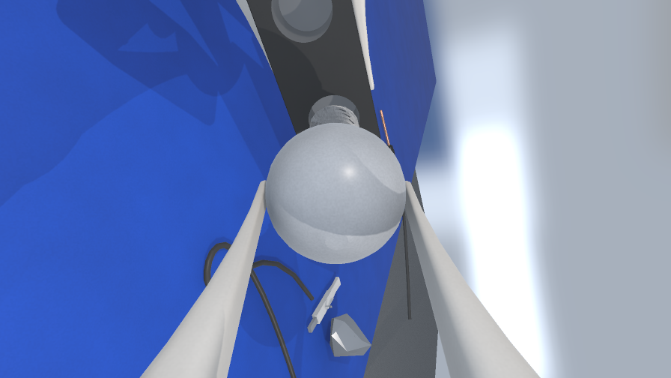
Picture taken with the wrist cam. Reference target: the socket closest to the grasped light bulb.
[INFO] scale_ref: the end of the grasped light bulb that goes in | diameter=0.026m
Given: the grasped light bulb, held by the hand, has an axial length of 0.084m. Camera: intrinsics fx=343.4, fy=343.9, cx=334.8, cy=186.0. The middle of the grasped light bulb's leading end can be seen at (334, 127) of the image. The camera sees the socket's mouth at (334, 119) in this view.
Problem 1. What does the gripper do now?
It's lined up and straight, so guide it straight in.

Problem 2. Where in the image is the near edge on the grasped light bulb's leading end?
(333, 105)

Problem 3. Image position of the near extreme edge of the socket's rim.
(333, 95)

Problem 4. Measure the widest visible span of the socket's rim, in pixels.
51 px

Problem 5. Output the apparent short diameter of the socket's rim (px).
47 px

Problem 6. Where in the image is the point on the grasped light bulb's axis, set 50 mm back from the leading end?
(335, 182)

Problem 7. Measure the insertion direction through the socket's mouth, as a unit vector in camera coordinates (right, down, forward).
[-0.01, -0.58, 0.82]

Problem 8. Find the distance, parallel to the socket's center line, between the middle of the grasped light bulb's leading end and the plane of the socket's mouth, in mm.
9.2 mm

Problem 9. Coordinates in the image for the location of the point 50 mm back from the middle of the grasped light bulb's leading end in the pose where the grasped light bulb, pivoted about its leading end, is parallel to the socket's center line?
(335, 182)

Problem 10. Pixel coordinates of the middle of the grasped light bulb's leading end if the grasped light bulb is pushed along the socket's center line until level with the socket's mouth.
(334, 119)
